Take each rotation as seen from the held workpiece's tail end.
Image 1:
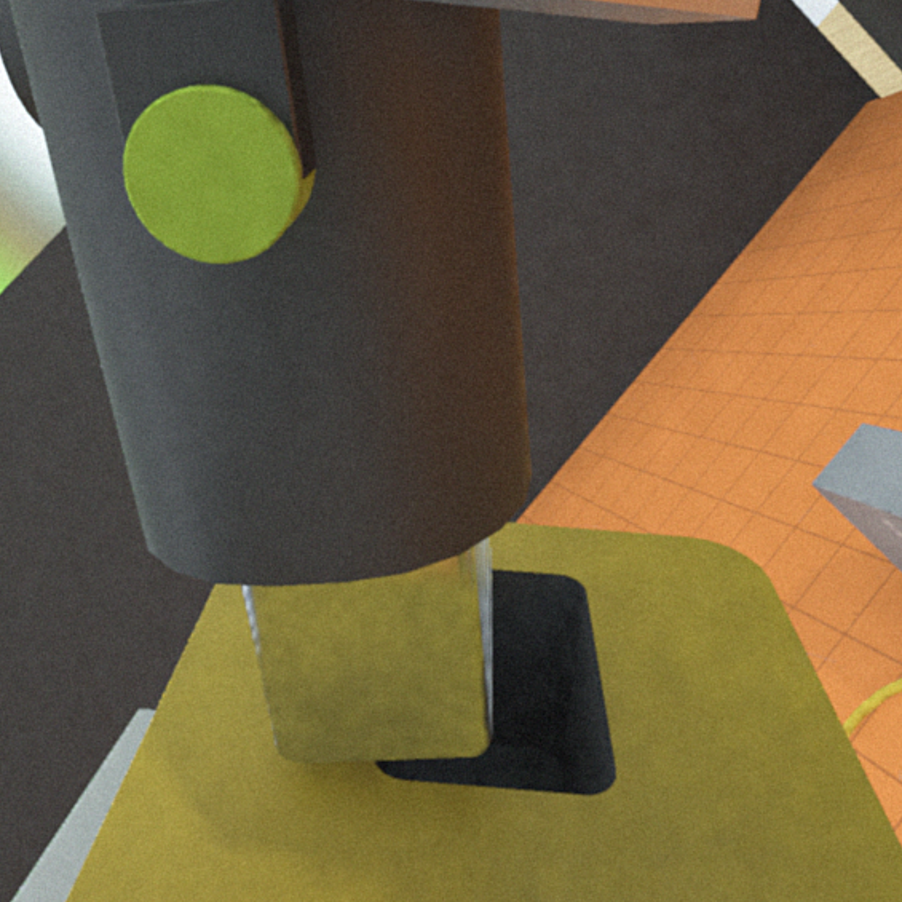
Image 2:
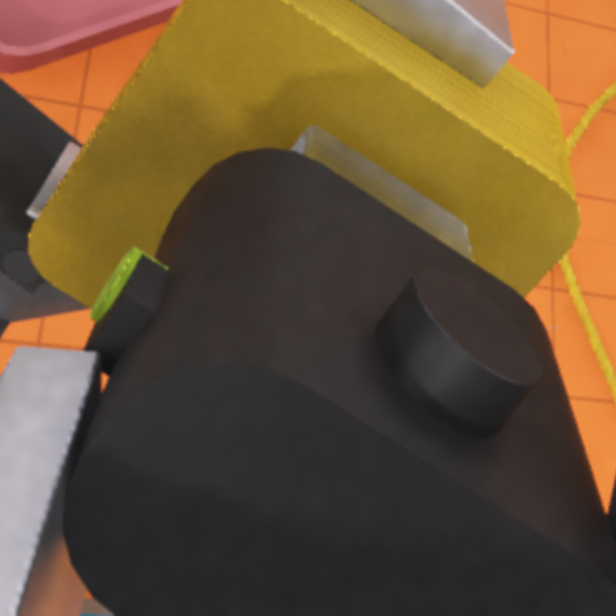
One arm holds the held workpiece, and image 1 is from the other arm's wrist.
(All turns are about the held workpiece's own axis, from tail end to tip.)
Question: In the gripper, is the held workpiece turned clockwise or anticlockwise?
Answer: Clockwise
